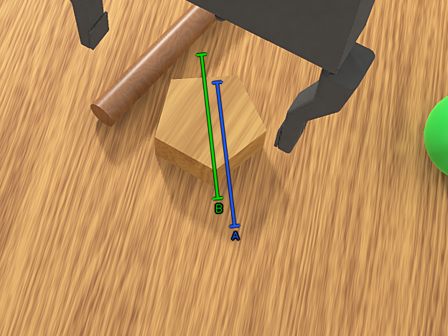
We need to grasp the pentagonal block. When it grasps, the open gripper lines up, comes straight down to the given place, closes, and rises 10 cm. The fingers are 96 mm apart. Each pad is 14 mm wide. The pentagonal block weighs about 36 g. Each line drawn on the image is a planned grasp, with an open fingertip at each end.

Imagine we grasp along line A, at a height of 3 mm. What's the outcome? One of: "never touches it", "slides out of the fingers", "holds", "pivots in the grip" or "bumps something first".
holds
